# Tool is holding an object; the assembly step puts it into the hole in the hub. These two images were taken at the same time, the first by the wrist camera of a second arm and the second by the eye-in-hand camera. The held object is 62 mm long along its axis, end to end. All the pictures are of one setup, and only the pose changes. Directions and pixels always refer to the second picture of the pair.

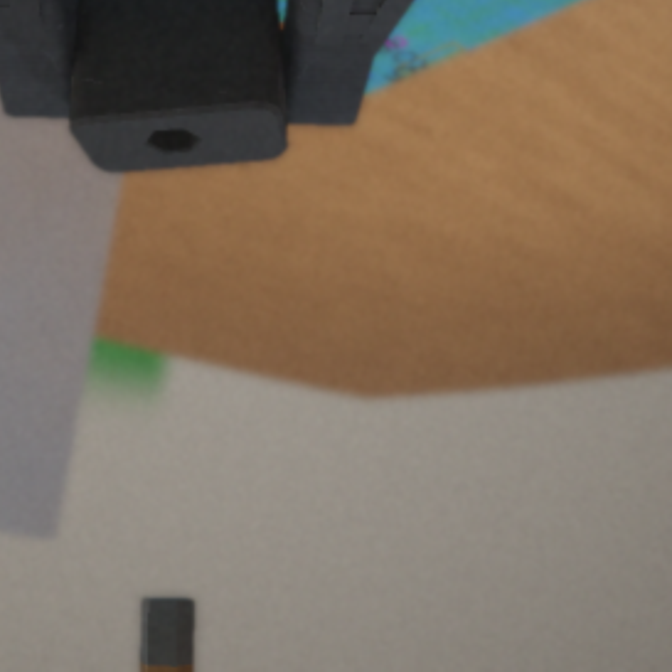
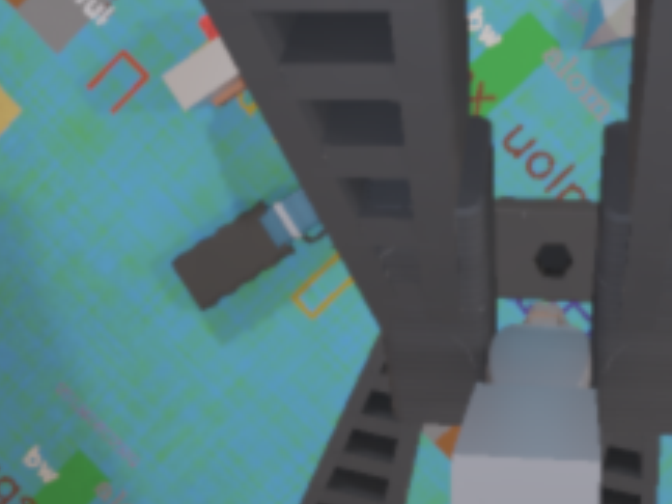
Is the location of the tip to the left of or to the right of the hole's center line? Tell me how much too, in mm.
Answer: 0 mm
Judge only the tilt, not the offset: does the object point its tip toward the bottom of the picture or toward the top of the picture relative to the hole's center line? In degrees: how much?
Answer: 0°
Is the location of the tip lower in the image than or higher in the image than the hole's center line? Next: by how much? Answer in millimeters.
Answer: 0 mm
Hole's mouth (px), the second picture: (553, 261)
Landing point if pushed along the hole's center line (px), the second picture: (553, 261)

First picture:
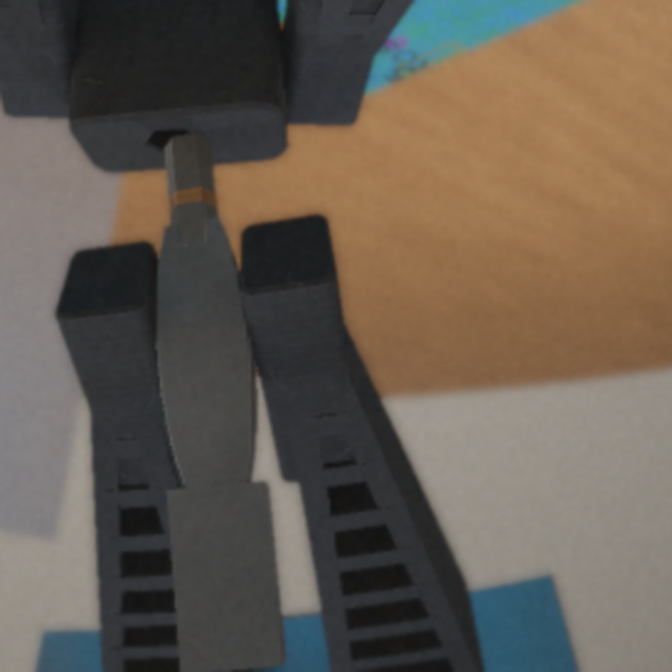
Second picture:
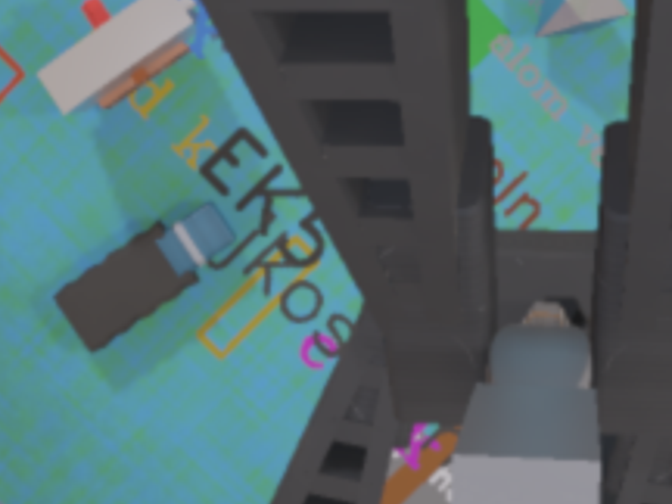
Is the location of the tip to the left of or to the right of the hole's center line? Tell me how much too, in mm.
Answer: Left, 2 mm
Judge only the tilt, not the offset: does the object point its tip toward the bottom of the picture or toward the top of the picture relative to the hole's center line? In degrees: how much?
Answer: 0°
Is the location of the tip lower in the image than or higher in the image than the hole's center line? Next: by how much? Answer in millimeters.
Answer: 0 mm
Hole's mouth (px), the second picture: (559, 322)
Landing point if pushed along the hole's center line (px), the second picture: (545, 321)

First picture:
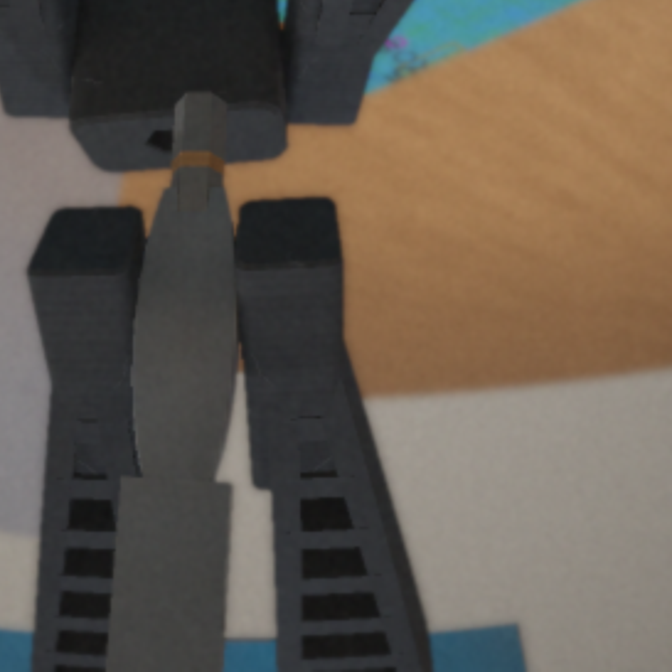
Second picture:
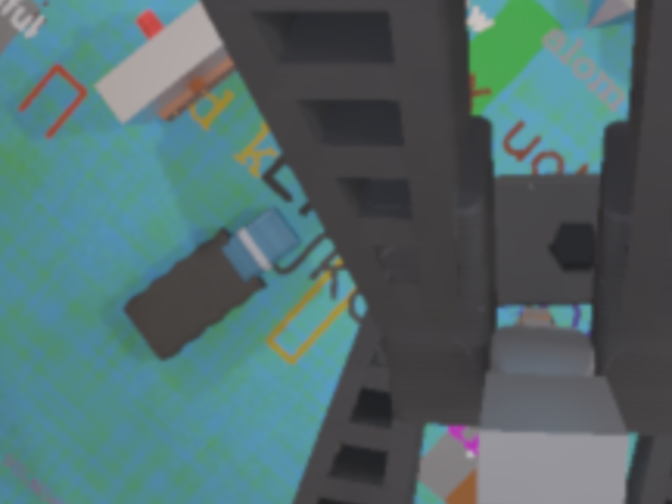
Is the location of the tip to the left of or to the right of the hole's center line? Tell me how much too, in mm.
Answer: Left, 5 mm
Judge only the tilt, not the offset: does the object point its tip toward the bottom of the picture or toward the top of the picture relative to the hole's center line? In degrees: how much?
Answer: 0°
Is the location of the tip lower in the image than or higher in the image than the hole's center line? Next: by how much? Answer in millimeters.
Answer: Lower, 10 mm
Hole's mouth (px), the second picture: (576, 248)
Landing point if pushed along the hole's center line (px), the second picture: (535, 326)
